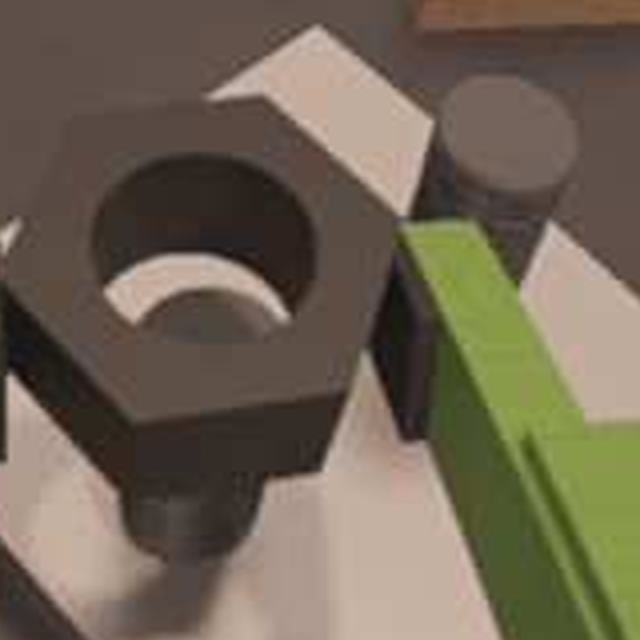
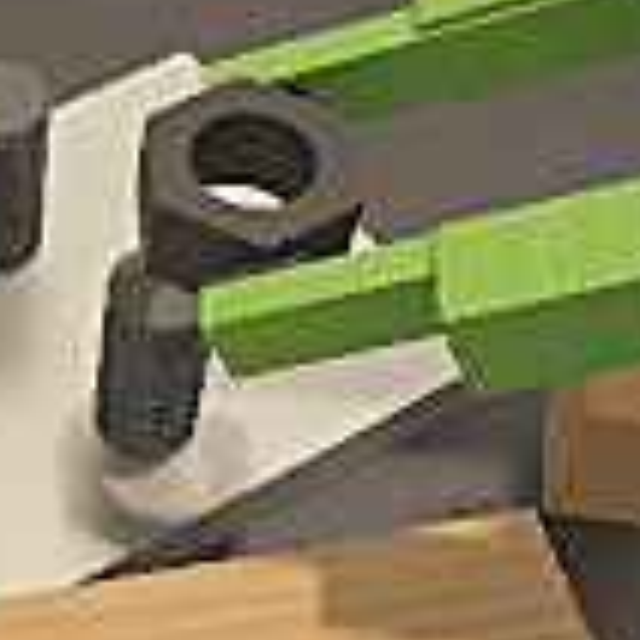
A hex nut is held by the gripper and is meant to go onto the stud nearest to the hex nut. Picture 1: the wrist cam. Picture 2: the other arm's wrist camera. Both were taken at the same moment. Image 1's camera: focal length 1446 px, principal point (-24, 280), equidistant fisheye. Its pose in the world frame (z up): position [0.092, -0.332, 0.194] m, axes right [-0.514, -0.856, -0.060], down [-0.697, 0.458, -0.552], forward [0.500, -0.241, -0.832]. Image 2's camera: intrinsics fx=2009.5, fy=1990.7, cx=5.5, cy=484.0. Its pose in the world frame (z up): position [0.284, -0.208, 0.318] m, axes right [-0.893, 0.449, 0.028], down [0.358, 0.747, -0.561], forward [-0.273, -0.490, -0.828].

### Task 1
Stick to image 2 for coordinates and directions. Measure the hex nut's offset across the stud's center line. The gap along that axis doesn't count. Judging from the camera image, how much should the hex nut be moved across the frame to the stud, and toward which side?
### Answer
10.5 mm toward the left
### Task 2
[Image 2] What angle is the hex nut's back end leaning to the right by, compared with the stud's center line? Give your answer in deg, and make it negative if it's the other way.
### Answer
1.2
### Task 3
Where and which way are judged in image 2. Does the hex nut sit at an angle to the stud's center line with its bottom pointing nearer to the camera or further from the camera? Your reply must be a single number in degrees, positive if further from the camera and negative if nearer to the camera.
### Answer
-0.4
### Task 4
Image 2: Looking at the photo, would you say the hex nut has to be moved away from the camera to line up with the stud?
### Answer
Yes
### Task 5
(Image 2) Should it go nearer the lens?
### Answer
No
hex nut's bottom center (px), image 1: (191, 342)
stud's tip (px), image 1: (212, 354)
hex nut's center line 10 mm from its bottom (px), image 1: (198, 287)
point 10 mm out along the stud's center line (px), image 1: (219, 306)
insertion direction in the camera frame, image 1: [0.06, 0.55, 0.83]
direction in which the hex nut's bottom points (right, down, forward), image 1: [0.05, 0.53, 0.84]
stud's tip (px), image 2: (164, 283)
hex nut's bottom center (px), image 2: (237, 231)
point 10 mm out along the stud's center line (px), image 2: (170, 245)
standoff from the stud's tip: 19.7 mm
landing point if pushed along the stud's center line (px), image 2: (223, 308)
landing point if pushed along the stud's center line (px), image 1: (178, 435)
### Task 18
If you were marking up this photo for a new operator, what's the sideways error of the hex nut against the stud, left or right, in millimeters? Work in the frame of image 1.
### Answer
Left, 2.4 mm
